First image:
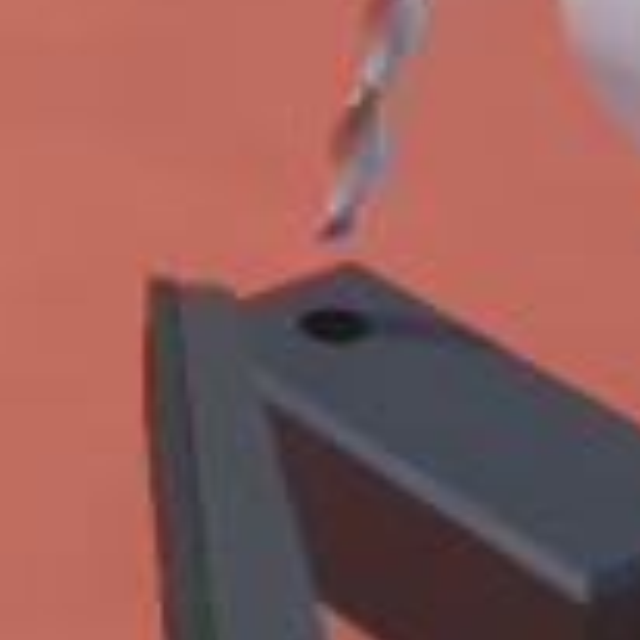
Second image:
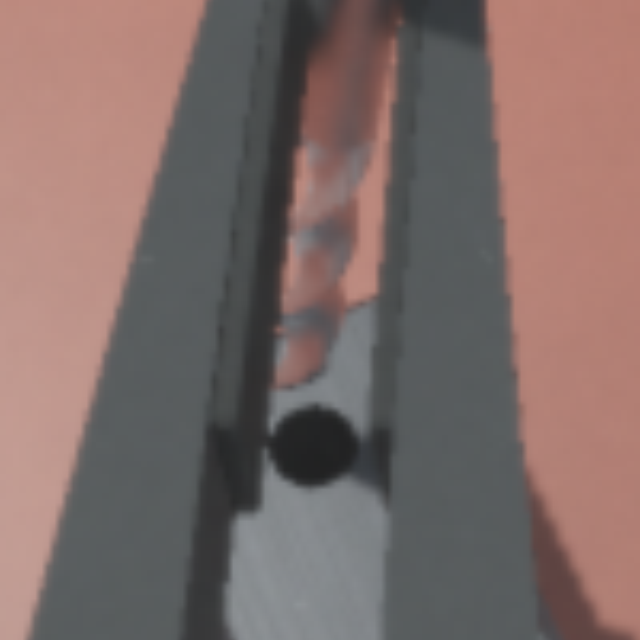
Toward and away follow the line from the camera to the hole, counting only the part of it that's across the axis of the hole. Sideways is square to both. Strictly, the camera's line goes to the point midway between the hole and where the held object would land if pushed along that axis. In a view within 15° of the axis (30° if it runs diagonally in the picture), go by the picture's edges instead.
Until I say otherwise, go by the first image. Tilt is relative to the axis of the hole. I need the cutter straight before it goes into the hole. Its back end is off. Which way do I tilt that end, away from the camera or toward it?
Toward the camera.
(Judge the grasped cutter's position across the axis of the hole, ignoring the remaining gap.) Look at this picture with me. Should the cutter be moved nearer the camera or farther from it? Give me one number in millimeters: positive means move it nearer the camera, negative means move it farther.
+2.5 mm
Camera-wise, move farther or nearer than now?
Nearer
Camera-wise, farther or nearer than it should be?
Farther
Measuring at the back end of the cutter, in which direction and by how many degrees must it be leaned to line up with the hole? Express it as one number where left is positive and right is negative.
+11°
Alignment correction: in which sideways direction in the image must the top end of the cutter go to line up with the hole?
Left
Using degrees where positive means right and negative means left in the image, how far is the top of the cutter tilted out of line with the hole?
11°
